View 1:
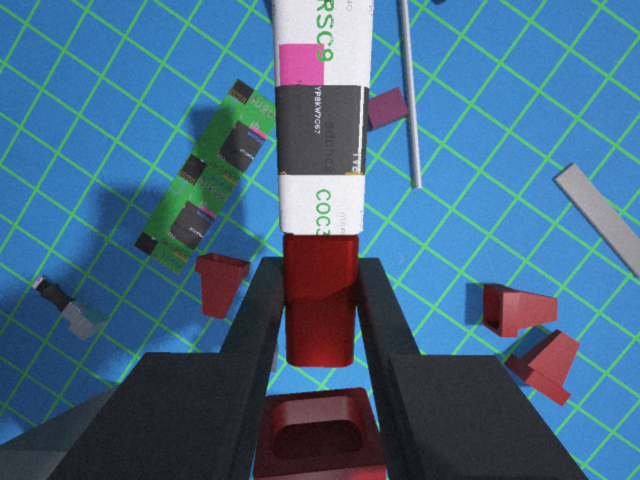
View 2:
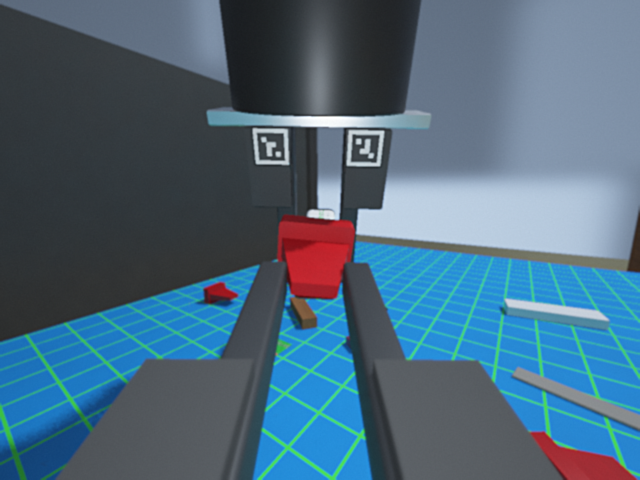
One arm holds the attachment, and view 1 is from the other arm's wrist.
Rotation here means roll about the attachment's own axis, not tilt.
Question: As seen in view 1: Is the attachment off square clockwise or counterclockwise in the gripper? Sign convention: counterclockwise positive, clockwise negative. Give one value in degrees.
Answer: 5

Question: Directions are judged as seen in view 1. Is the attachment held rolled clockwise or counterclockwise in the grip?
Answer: Counterclockwise

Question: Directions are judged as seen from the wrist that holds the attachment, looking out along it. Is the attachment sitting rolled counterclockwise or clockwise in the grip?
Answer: Clockwise
